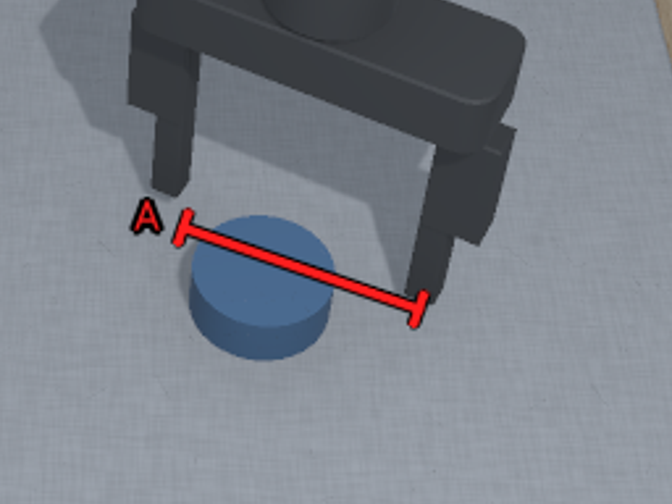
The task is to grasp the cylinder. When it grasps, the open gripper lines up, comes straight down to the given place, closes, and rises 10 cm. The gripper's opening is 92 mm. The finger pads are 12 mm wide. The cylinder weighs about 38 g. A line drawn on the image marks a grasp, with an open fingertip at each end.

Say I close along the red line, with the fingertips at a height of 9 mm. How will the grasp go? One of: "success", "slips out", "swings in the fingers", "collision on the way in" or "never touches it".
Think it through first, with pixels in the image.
Open fingertips: [183, 227] and [418, 309]
Way in: clear.
The fingers overlap it by 11 mm from their tips.
They meet a corner or a slope.
That's too steep for friction to hold.
Answer: slips out
